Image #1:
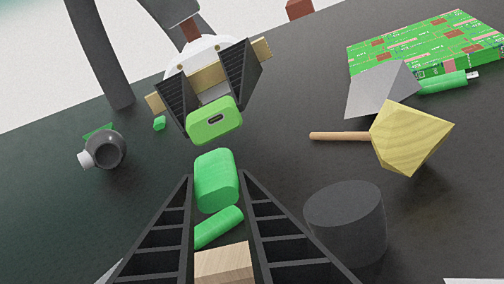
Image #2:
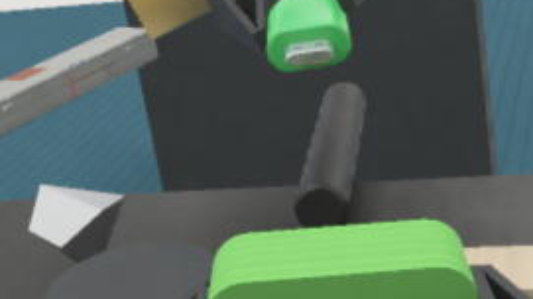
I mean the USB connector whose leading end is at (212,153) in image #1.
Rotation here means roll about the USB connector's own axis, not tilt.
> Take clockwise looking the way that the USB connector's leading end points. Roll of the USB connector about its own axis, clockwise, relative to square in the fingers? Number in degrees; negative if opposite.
-18

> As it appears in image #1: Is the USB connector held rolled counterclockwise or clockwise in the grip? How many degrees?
Counterclockwise, 18°
